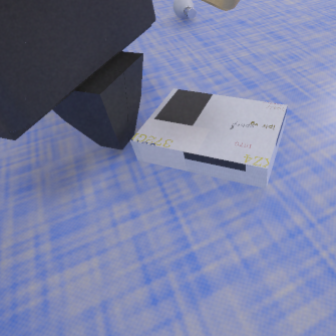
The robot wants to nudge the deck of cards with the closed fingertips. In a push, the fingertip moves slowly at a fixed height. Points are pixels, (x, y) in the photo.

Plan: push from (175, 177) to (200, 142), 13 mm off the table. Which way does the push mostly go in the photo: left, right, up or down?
up

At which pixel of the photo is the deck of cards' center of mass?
(213, 132)

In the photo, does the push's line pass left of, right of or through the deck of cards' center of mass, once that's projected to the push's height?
Through it

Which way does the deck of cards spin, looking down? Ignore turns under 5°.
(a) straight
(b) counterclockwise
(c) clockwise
a
